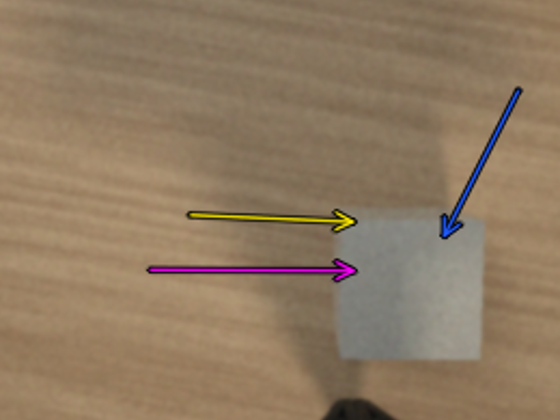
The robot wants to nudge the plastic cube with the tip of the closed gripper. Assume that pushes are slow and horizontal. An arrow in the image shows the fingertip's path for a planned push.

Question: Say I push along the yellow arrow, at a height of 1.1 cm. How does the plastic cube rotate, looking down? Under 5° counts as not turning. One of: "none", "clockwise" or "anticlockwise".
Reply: clockwise

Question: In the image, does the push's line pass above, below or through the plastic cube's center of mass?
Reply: Above it

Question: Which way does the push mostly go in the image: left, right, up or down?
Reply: right

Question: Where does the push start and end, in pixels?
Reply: From (190, 215) to (352, 221)
